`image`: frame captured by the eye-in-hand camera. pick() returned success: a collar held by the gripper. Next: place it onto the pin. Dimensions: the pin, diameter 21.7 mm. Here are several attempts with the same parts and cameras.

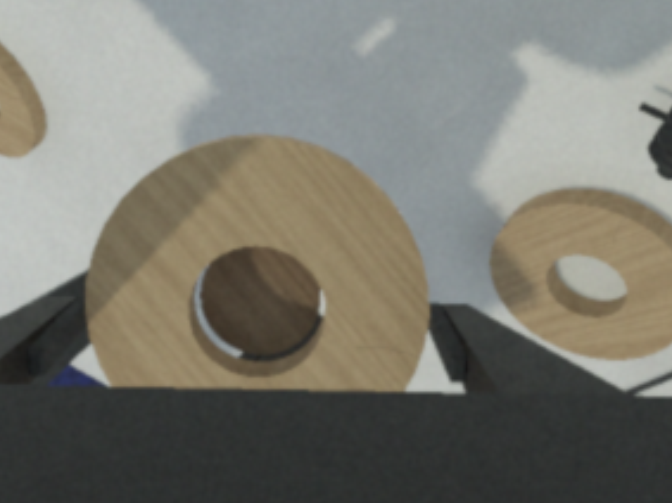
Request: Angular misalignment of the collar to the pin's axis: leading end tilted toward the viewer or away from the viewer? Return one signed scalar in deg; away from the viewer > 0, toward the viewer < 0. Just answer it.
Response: 0

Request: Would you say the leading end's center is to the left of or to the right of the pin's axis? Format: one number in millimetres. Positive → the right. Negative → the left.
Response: +0.1
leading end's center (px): [260, 300]
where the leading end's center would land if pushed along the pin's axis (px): [260, 297]
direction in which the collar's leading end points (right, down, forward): [0.01, -0.31, 0.95]

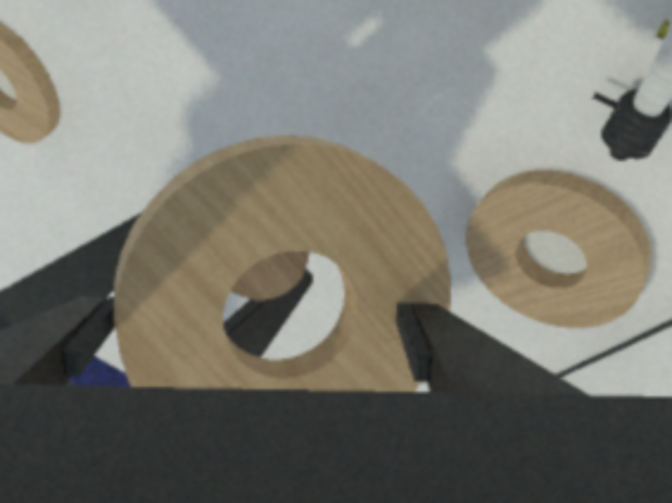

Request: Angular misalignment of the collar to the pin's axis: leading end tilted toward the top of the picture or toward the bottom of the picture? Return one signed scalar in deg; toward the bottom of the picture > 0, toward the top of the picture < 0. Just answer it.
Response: -6

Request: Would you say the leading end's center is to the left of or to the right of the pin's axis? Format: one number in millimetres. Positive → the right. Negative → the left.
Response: +5.9
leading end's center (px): [281, 299]
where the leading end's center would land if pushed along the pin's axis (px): [286, 260]
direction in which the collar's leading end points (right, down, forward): [-0.24, -0.39, 0.89]

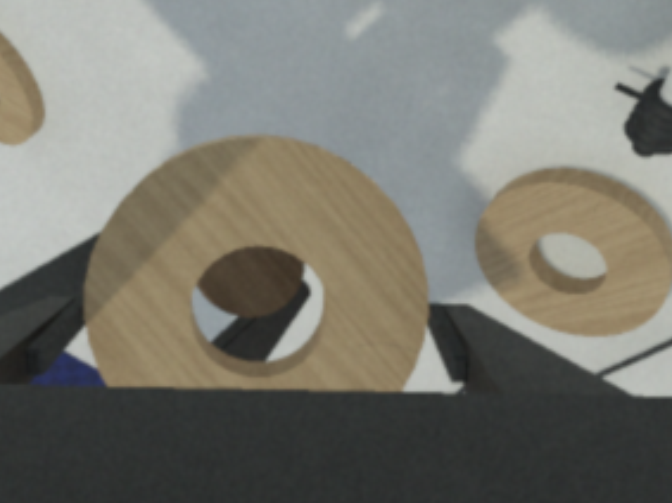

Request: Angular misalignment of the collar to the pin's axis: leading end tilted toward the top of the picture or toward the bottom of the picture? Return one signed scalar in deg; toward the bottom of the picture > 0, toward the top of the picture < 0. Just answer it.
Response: 0

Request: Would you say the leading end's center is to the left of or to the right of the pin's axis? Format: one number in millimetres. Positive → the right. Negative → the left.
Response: +2.6
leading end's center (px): [258, 300]
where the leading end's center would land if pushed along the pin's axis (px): [262, 283]
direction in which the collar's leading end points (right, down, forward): [-0.07, -0.30, 0.95]

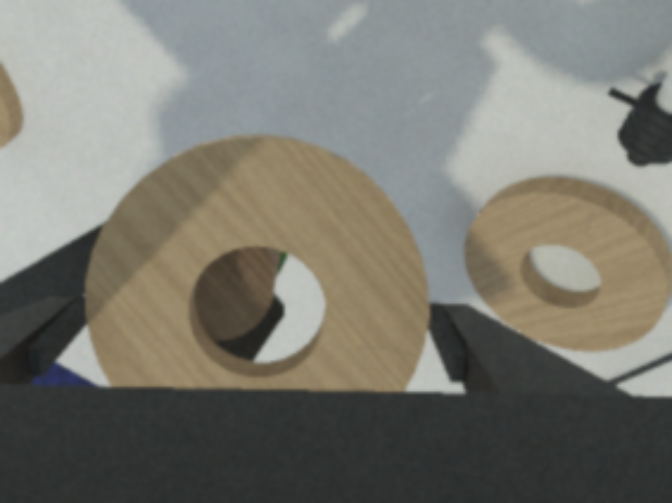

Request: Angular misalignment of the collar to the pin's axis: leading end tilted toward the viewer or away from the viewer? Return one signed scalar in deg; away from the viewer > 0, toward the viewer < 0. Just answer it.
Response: 0

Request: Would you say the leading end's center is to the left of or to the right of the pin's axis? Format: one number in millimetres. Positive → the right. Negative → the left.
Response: +8.8
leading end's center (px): [260, 300]
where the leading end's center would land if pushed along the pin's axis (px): [260, 300]
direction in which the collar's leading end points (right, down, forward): [0.01, -0.31, 0.95]

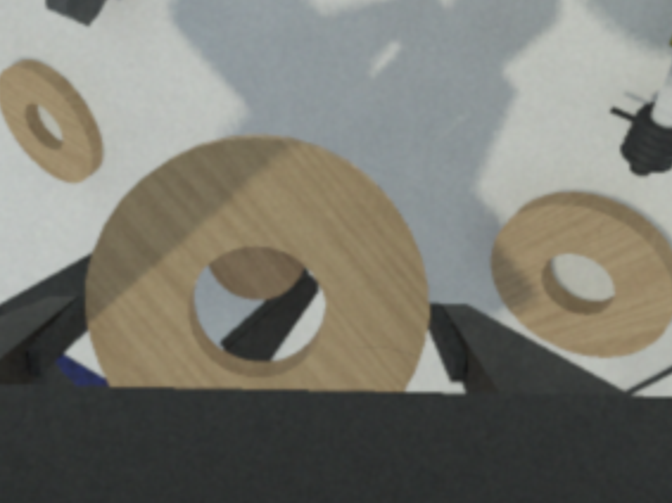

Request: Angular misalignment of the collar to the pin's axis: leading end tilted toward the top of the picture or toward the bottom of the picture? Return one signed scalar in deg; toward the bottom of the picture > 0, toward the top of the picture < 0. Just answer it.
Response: -5

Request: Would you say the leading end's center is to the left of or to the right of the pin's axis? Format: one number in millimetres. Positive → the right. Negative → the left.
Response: +5.1
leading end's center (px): [260, 300]
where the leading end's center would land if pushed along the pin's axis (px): [279, 273]
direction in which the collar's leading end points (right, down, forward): [0.01, -0.31, 0.95]
